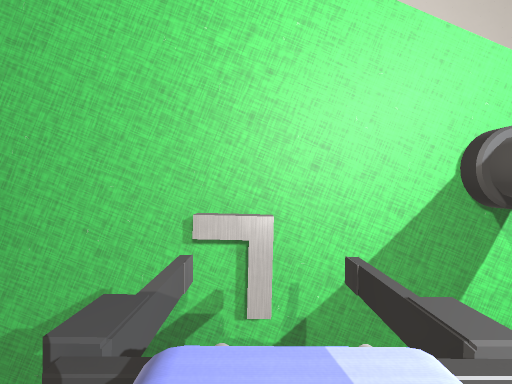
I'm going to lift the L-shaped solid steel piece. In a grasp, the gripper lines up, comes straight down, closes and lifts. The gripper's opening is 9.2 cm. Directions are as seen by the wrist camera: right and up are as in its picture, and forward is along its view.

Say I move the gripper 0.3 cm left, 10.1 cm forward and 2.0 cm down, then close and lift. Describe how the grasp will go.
It's held firmly, and lifts cleanly.
